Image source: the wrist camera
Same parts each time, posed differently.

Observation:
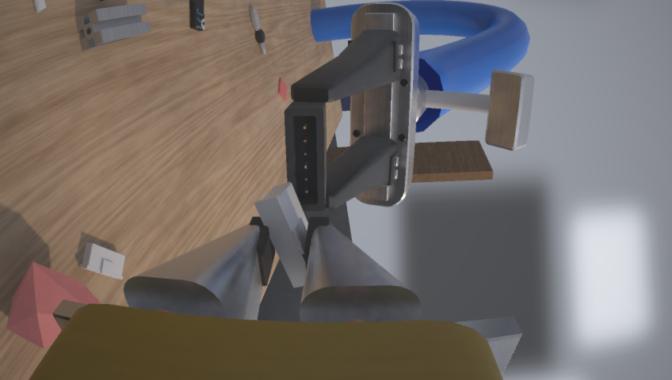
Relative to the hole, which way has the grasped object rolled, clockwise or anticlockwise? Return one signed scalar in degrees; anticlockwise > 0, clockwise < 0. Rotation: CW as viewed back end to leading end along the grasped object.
20
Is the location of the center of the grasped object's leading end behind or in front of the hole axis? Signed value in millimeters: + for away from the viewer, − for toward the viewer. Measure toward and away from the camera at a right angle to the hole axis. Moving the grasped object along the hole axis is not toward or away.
20
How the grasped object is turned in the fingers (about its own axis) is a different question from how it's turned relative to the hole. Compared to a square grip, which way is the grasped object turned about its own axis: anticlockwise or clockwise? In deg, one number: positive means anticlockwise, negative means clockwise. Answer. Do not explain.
20
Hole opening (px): (305, 162)

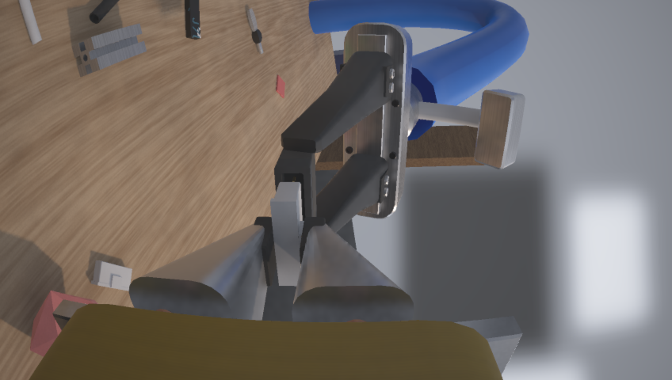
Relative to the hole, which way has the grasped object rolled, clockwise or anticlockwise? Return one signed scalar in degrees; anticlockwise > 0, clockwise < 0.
0
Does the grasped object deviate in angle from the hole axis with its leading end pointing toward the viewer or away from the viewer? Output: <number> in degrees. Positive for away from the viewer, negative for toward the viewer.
0
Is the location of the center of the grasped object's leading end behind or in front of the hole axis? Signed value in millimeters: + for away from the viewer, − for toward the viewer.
0
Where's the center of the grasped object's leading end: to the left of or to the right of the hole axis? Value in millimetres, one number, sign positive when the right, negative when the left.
0
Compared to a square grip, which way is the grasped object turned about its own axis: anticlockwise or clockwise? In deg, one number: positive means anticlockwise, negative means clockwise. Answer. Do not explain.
0
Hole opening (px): (294, 212)

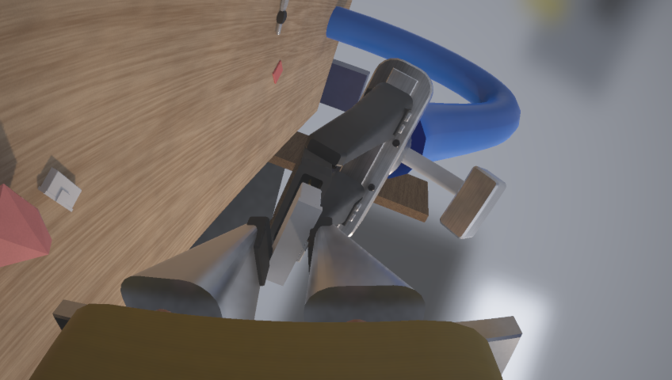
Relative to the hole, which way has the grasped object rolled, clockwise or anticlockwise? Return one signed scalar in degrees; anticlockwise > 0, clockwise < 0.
0
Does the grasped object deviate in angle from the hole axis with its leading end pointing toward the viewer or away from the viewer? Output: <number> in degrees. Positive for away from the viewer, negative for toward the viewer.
0
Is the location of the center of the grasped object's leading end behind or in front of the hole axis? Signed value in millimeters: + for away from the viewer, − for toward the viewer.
0
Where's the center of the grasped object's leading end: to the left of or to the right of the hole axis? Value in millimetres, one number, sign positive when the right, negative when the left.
0
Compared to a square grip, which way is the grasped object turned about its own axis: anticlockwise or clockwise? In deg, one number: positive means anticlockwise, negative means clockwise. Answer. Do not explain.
-26
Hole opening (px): (296, 212)

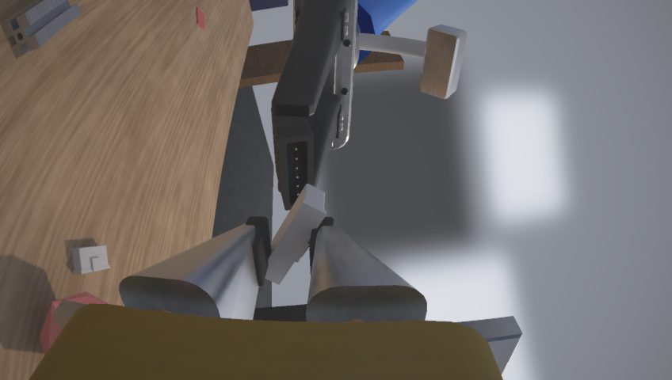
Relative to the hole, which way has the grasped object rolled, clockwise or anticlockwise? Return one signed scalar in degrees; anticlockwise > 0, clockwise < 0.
-31
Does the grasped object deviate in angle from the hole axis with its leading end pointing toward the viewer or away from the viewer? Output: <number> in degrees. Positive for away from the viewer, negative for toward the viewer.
18
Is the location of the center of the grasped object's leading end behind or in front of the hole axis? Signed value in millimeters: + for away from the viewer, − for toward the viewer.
2
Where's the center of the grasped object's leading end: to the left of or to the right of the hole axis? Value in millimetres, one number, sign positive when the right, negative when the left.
-5
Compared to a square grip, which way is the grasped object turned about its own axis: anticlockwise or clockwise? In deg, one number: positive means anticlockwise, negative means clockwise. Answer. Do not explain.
-31
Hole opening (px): (298, 175)

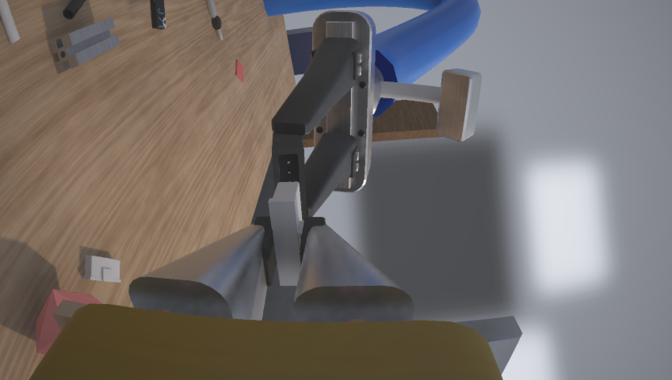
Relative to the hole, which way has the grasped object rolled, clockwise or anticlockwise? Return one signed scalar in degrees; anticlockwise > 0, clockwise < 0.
2
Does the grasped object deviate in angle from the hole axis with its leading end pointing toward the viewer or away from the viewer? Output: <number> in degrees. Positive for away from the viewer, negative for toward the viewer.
4
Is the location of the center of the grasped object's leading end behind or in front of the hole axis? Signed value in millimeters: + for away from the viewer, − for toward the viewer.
0
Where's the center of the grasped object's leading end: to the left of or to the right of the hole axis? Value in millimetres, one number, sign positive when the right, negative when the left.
0
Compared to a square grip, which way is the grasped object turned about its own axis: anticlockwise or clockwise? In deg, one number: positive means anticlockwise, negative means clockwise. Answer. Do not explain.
2
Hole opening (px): (290, 189)

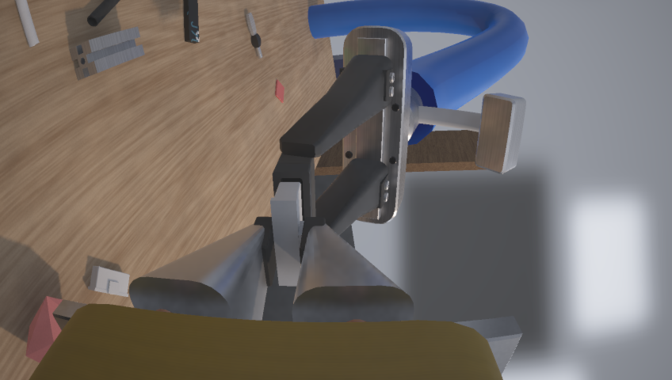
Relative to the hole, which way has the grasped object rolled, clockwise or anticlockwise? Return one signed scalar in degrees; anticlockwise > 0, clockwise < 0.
0
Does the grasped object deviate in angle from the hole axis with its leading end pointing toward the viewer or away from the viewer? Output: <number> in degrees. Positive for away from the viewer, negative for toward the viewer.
0
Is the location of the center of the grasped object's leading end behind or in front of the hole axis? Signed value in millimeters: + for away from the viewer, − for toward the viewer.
0
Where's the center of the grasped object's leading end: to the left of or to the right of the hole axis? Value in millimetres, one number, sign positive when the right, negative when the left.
0
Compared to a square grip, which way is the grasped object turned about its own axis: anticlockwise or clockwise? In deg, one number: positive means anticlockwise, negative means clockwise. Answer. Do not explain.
0
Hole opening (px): (293, 218)
